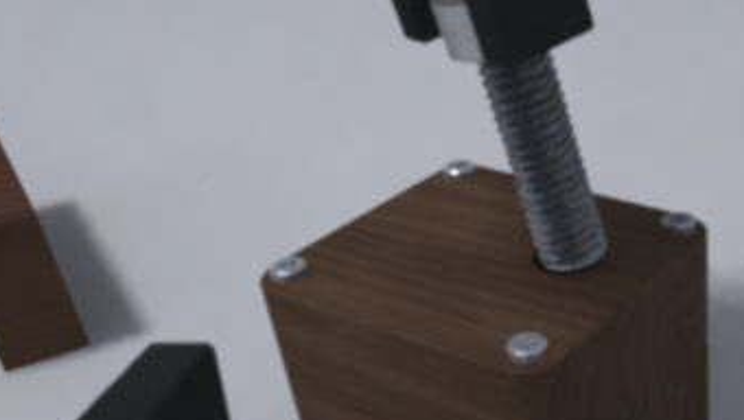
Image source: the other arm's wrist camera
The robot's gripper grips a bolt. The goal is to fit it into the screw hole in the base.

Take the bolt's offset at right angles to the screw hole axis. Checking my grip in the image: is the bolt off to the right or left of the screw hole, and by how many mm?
Right, 1.3 mm
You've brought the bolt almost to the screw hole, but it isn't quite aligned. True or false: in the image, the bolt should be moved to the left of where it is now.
True
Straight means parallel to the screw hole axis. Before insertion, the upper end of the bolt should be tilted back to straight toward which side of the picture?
Right
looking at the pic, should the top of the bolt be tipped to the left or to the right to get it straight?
right
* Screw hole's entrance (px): (567, 257)
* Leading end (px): (574, 254)
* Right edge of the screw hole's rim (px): (602, 254)
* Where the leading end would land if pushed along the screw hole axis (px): (575, 260)
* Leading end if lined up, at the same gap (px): (566, 251)
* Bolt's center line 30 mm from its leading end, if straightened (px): (559, 85)
